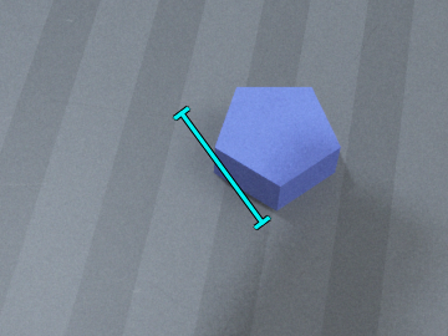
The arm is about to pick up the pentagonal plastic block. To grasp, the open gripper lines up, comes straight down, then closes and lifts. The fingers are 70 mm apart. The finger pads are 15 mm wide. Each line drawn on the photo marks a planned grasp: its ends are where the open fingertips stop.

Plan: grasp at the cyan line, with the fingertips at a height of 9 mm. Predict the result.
It slips out as the fingers close.
